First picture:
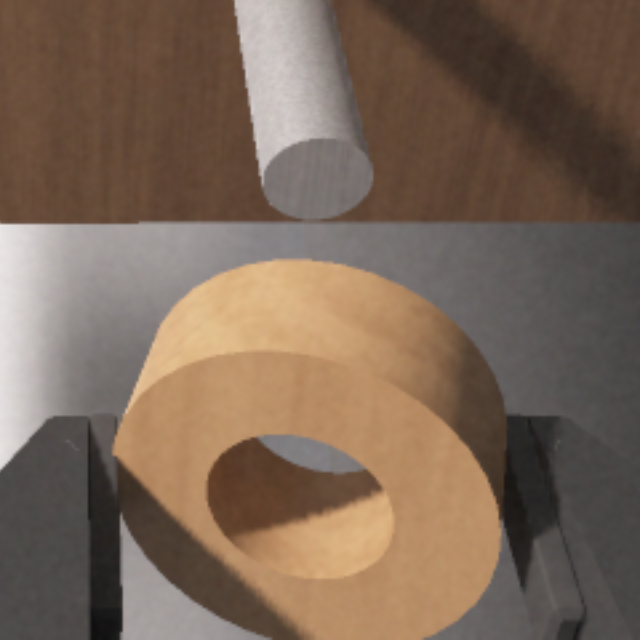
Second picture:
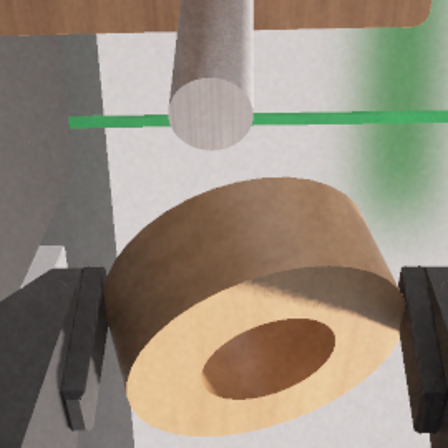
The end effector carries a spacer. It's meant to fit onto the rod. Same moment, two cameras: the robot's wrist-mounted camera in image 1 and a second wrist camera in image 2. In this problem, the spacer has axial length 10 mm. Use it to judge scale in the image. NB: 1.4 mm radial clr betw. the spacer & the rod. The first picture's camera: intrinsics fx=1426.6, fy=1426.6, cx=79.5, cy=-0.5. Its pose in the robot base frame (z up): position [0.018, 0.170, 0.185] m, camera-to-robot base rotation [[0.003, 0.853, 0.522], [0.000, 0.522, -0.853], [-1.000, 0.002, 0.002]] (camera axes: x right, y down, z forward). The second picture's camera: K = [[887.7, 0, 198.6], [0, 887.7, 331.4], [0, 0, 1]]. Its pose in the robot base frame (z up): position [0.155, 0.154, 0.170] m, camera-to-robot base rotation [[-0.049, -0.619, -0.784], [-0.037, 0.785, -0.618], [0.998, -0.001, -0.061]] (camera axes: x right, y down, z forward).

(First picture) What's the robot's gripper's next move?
Swing the spacer's tail end 15 degrees to the right and 13 degrees further from the camera, pivoting on its leading end. Shift the spacer 2.8 mm to the right and 1.6 mm further from the camera. Then slide it straight on.
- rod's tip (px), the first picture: (317, 179)
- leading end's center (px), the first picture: (321, 405)
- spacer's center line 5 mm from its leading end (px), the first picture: (310, 455)
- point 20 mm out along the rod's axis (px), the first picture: (354, 369)
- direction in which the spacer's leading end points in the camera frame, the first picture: [0.30, -0.43, 0.85]
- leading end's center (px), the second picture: (236, 273)
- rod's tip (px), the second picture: (210, 115)
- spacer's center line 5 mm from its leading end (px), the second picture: (252, 317)
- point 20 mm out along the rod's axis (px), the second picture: (203, 237)
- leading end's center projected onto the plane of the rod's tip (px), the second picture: (238, 122)
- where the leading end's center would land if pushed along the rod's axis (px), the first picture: (281, 171)
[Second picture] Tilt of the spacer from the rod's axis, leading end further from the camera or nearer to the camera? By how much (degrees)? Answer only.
8 degrees nearer
